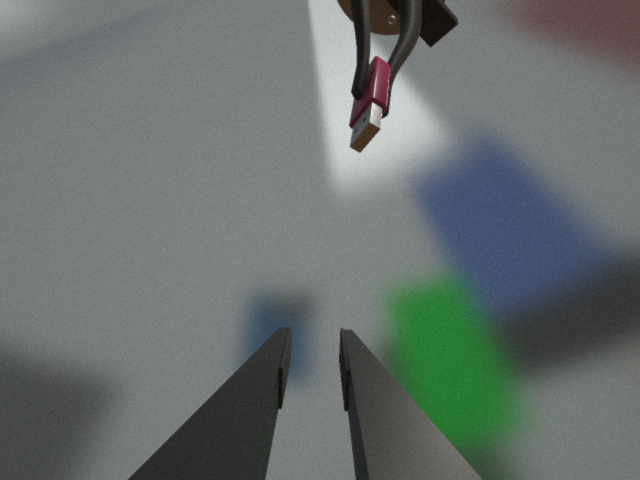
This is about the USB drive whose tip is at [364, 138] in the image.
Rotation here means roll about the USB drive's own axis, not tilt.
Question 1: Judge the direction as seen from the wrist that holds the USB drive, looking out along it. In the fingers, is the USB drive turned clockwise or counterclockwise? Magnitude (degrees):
10 degrees clockwise
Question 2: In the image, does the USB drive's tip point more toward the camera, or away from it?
Toward
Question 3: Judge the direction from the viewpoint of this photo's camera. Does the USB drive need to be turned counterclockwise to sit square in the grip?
No
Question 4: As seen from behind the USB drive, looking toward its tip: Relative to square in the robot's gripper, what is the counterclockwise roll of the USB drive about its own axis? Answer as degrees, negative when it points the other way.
-10
